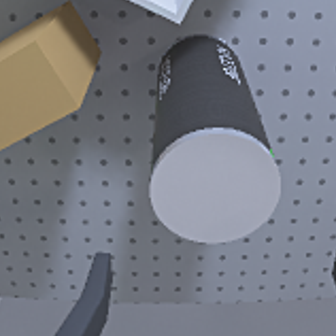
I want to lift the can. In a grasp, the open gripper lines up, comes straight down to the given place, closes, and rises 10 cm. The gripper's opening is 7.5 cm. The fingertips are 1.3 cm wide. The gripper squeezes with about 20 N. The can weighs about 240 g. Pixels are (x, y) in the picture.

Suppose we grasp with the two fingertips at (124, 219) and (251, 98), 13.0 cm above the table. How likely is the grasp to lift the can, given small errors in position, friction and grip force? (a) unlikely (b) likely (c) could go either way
c
